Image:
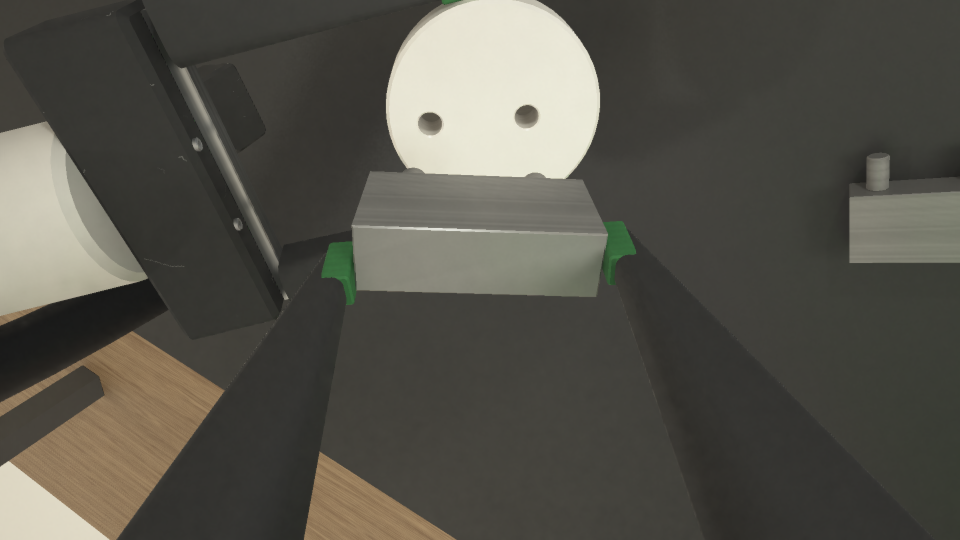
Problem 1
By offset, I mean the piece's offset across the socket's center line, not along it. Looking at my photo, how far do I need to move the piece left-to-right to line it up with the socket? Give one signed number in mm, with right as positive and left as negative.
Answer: +3.3 mm

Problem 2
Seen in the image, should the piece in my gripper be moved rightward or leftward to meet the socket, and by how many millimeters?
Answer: Rightward, 3.3 mm

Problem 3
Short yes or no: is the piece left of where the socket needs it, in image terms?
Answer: Yes

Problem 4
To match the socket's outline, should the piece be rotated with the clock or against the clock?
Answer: against

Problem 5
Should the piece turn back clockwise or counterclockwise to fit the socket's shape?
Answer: counterclockwise

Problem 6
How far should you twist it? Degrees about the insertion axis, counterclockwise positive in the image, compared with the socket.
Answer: +6.8

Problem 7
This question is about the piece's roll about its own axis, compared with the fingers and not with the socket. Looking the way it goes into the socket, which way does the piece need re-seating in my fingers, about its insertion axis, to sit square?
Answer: Counterclockwise

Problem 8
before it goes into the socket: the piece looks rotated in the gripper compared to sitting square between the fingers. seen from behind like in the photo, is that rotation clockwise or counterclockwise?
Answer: clockwise

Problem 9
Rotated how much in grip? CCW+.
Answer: -6.8°

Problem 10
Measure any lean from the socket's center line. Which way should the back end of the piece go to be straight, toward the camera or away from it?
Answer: Away from the camera, by 3.6°.
